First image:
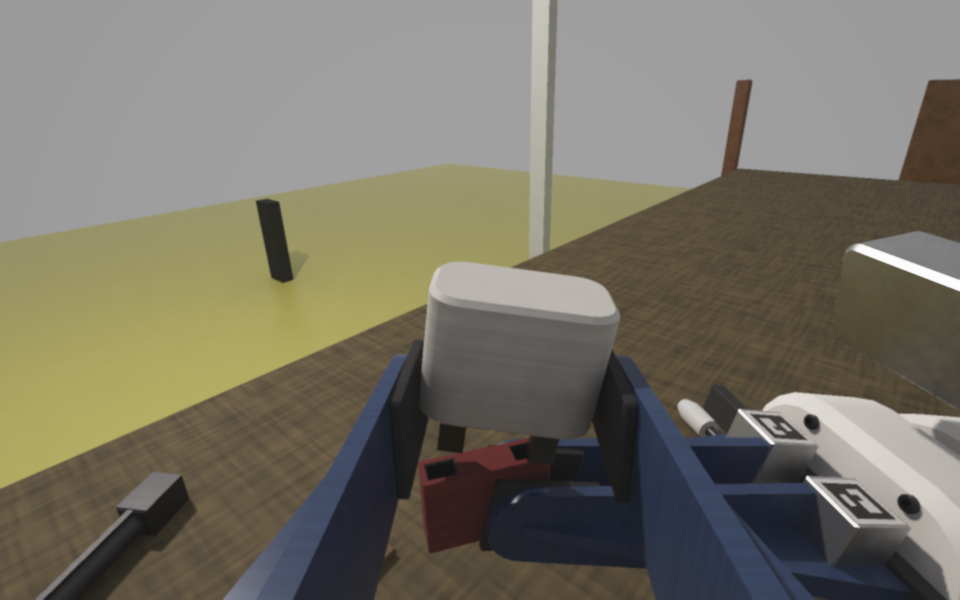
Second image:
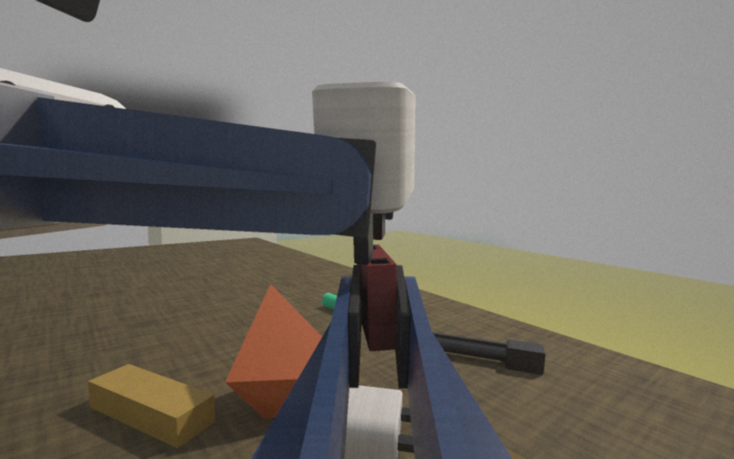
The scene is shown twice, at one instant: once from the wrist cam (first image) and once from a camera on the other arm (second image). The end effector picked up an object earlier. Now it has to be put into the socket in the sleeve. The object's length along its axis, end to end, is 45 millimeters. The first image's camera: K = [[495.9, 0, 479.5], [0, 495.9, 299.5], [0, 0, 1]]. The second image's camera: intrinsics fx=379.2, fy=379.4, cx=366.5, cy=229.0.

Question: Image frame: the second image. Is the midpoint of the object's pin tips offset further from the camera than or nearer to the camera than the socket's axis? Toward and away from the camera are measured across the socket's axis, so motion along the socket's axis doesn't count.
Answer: nearer
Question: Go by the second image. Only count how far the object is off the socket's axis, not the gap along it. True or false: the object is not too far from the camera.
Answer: True
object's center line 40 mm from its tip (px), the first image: (521, 307)
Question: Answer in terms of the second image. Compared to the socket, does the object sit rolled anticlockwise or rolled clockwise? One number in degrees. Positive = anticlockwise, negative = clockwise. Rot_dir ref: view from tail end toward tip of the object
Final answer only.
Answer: -19
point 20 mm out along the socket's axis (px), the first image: (484, 393)
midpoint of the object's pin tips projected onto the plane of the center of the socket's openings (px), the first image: (494, 460)
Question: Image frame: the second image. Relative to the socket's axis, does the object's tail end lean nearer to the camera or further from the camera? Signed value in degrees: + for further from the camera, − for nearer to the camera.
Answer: -8
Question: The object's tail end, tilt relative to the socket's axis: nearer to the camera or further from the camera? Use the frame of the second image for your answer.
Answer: nearer
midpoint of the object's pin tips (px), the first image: (494, 453)
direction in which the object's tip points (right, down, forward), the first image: [-0.13, 0.90, 0.41]
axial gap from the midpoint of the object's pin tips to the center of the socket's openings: 2.1 mm
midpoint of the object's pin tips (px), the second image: (371, 248)
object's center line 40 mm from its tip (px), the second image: (369, 108)
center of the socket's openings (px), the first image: (484, 459)
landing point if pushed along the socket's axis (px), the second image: (371, 255)
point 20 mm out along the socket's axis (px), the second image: (372, 187)
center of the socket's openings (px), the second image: (373, 253)
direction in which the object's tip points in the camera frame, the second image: [0.02, 0.96, 0.27]
